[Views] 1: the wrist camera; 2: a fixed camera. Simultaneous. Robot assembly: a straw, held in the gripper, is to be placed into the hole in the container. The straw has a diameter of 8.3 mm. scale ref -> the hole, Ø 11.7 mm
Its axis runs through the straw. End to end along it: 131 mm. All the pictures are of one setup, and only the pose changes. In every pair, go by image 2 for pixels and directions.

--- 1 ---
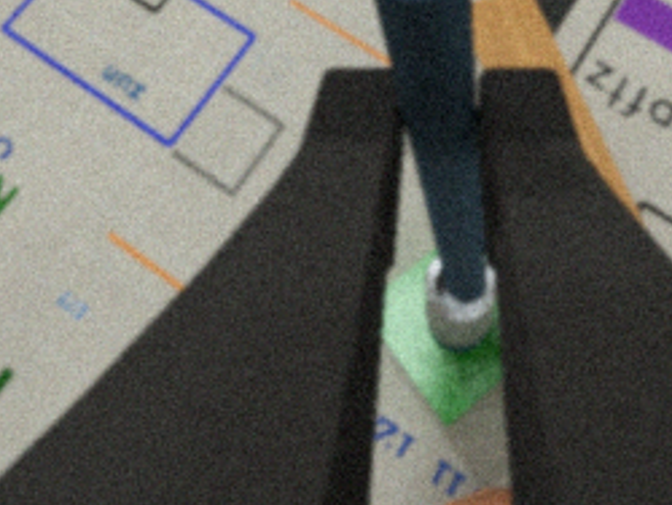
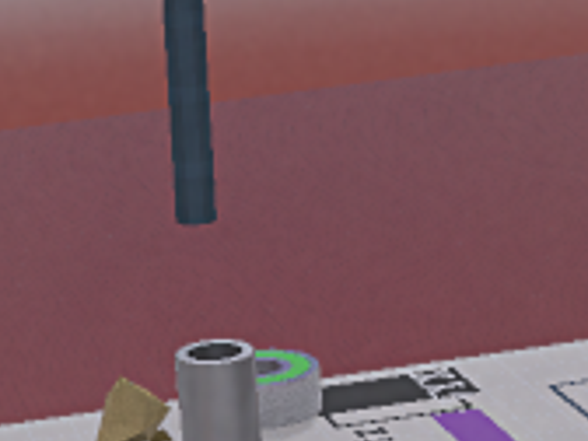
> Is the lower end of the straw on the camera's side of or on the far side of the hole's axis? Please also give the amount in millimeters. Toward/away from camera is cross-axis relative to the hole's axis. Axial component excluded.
camera's side, 3 mm

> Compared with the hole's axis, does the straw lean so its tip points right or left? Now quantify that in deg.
left, 1°

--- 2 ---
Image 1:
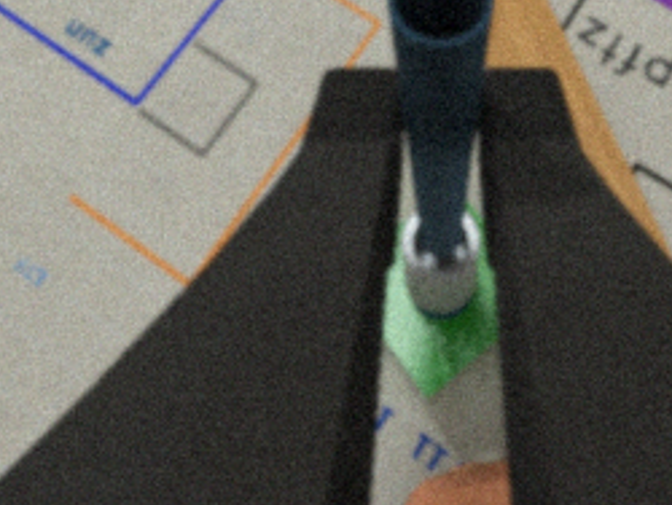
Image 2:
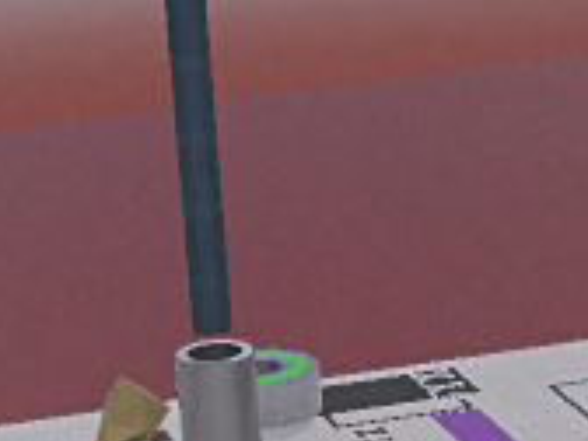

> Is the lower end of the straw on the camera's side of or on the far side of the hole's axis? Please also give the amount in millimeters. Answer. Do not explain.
0 mm

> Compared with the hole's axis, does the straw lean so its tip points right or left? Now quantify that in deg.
0°
